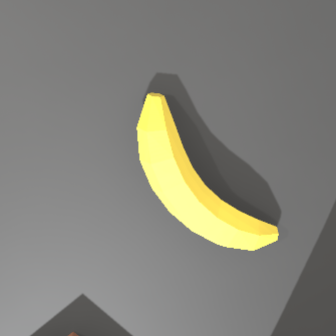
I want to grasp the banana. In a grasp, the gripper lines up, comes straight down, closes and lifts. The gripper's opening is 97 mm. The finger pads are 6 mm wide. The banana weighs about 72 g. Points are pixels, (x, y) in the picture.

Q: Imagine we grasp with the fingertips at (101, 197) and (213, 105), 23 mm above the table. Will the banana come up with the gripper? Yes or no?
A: No
